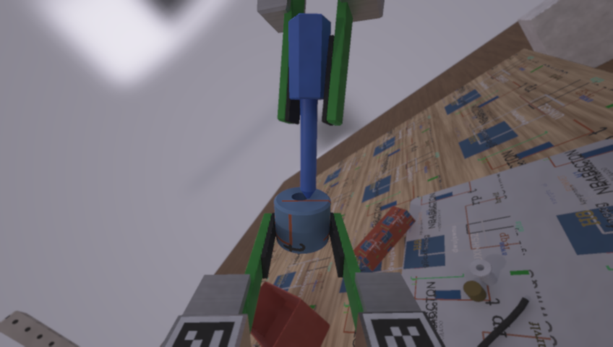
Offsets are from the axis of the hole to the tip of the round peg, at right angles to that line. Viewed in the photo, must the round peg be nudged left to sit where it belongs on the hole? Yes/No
Yes
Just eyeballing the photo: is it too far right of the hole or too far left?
It's too far right.
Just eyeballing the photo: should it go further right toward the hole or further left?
It should go further left.
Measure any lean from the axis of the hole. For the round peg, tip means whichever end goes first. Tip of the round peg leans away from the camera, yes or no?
No
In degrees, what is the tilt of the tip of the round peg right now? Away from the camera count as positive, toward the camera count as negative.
-5°
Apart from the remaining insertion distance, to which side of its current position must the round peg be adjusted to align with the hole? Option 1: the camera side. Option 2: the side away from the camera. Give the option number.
2
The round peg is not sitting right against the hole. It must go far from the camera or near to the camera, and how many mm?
Far from the camera, by 2 mm.
